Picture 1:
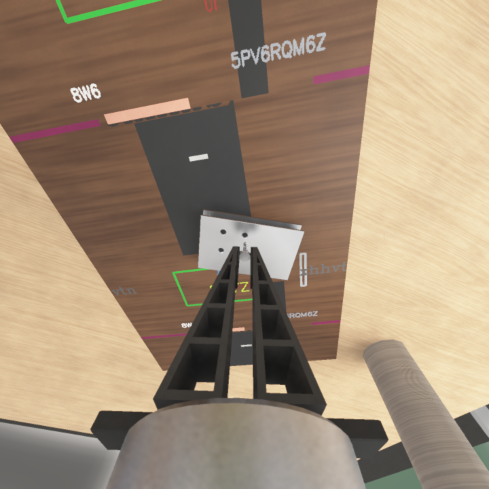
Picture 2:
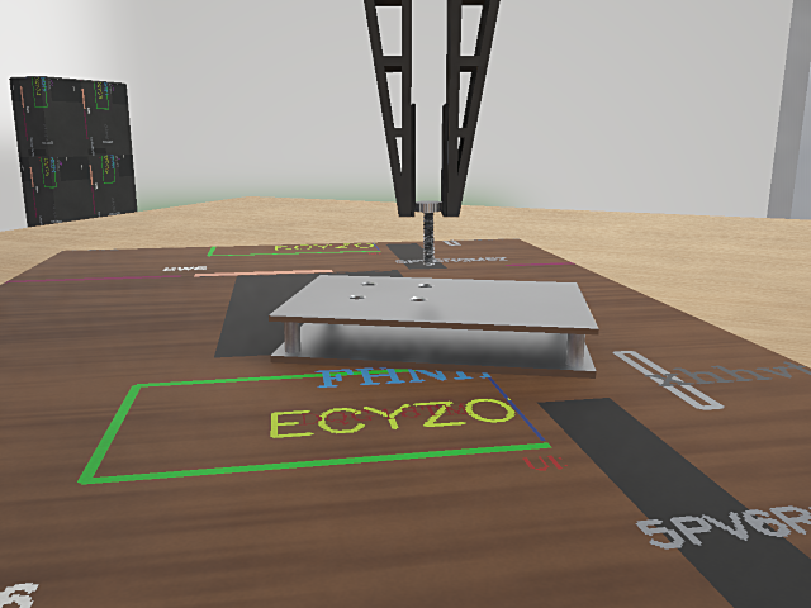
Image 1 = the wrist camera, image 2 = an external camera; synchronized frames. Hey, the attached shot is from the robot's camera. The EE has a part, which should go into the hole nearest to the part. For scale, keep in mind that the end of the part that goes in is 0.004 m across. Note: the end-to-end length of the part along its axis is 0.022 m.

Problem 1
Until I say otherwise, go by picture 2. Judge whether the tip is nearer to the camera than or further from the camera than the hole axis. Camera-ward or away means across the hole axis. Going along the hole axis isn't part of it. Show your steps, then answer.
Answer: Picture 2: tip at [428, 264], hole at [425, 285]
Picture 1: tip at [245, 243], hole at [244, 235]
Let g be the gap along the axis, d the offset away from picture 2's camera, and s the offset to the right in picture 2
s ≈ 1.1 mm
In picture 2 it looks 7.6 mm out along the axis: 0.98 g + 0.22 d = 7.6
In picture 1 it looks 7.3 mm out along the axis: 0.48 g - 0.87 d + 0.02 s = 7.3
Solving: g = 8.6 mm, d = -3.6 mm
So: Nearer

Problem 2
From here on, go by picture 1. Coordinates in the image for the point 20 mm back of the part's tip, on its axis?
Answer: [244, 255]

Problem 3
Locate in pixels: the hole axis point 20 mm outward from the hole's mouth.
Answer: [244, 246]

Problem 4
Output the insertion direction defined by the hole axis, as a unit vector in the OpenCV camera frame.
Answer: [0.02, -0.52, 0.85]

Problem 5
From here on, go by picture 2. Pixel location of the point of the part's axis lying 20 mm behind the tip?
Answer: [428, 207]

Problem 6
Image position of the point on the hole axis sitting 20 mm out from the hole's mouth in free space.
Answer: [425, 230]

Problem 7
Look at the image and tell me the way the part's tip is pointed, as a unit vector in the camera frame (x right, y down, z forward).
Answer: [0.02, 0.97, 0.24]

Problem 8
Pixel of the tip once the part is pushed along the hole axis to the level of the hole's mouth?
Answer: [428, 287]

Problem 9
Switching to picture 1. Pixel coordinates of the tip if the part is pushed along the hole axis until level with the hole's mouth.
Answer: [245, 238]

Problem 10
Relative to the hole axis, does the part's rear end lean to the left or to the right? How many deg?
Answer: Left, 1°
